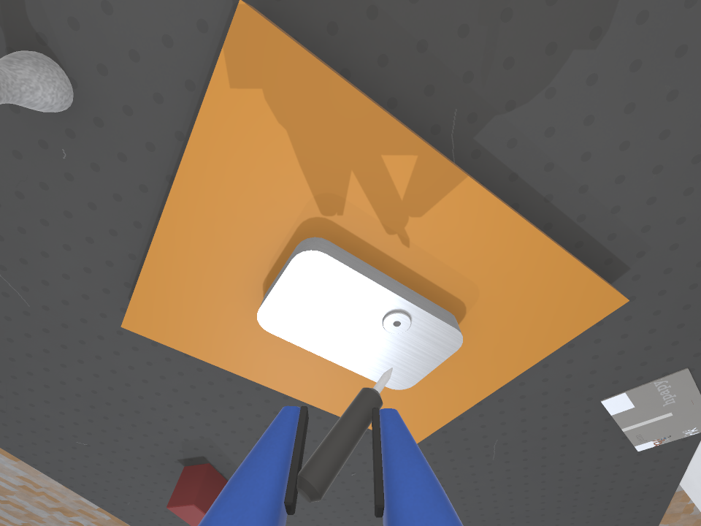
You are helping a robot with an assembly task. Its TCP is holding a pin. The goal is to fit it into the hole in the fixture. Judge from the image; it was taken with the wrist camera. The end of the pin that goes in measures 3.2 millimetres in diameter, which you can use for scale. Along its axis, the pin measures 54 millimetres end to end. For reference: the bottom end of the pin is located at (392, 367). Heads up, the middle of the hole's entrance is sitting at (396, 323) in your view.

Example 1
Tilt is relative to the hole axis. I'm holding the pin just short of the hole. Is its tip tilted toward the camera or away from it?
Away from the camera.
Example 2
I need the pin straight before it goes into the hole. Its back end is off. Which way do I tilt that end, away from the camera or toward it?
Away from the camera.
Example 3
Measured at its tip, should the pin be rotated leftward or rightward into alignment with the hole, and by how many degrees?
Leftward, 32.3°
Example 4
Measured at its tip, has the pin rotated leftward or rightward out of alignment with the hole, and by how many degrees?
Rightward, 32.3°
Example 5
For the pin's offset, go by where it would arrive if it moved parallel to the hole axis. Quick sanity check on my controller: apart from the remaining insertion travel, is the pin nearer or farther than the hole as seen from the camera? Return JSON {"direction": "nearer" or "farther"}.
{"direction": "nearer"}
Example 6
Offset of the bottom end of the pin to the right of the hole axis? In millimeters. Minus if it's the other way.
-4.4
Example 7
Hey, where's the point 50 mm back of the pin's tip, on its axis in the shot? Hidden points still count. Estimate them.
(311, 483)
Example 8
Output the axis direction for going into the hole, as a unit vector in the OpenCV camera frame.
[0.02, -0.53, 0.85]
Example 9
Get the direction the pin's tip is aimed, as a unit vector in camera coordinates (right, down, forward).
[0.56, -0.44, 0.70]
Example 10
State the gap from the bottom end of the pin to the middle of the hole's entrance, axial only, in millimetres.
27.5 mm
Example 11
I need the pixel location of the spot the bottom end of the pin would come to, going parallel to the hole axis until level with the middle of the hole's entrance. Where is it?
(387, 321)
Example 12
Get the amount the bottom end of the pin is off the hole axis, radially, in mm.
5.0 mm
